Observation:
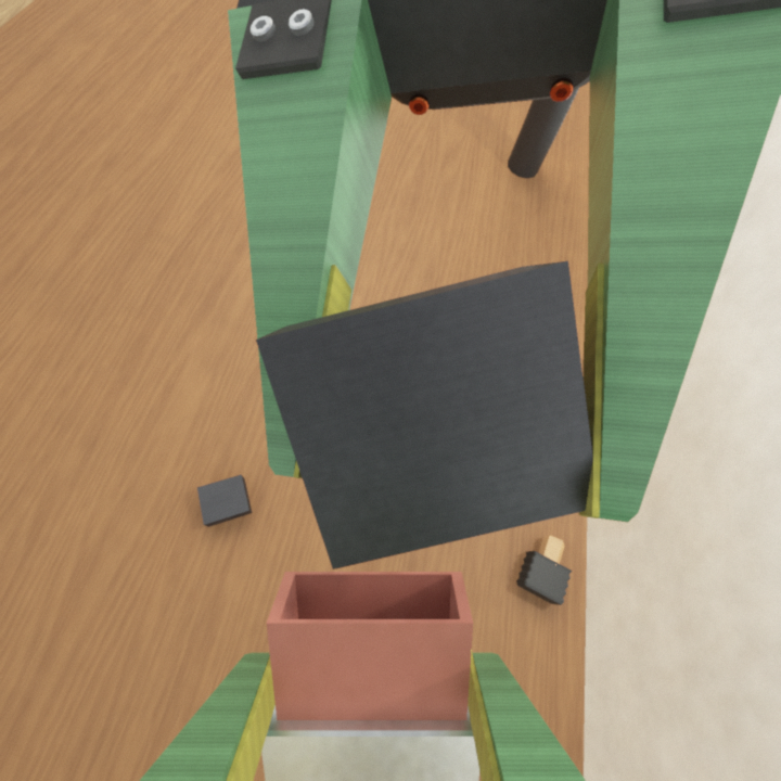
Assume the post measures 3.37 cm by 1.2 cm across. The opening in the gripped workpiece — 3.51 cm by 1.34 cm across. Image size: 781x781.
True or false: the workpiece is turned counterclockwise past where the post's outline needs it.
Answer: True
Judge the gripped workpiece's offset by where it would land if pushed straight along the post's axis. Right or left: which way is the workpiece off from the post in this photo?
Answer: It's off to the right.
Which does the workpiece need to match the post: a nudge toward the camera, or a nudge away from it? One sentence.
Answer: It needs a nudge away from the camera.
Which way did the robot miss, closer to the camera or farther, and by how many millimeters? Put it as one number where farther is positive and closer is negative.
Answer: -2 mm
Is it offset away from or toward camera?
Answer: Toward
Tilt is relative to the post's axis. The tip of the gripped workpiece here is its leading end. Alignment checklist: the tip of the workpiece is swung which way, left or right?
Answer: right
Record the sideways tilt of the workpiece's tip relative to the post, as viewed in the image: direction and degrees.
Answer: Right, 13.8°
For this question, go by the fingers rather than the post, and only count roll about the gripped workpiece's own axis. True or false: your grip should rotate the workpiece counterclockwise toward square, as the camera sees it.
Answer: False
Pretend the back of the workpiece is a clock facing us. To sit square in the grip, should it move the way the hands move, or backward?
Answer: It should move the way the hands move, 17.4°.
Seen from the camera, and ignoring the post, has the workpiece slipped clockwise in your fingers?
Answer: No
